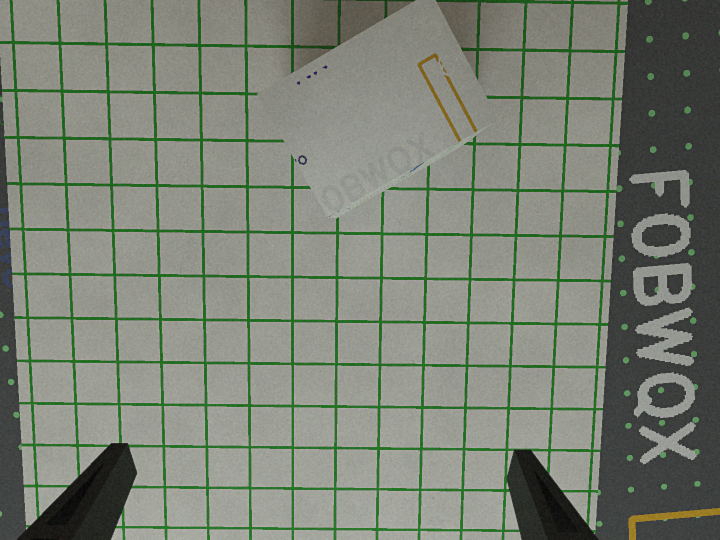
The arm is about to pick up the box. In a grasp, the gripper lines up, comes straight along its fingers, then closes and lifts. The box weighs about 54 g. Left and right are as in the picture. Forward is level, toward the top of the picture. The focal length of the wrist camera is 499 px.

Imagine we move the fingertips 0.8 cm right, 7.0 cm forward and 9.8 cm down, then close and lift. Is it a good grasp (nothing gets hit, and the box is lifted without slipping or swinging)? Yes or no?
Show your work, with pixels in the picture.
Open fingertips: (259, 167) and (460, 171)
Their height above the table: 4.4 cm
Way in: clear.
The fingers overlap it by 3.1 cm from their tips.
They meet a corner or a slope.
That's too steep for friction to hold.
Answer: No

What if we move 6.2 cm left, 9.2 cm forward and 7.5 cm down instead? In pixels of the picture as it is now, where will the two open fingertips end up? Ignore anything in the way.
(36, 92) and (267, 97)

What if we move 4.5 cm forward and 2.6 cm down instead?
(171, 237) and (483, 242)

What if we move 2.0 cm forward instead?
(128, 364) and (512, 370)

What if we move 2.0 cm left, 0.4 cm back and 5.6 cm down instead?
(149, 385) and (393, 389)

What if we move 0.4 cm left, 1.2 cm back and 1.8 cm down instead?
(153, 470) and (470, 475)

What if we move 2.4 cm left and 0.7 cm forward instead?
(13, 425) and (394, 431)
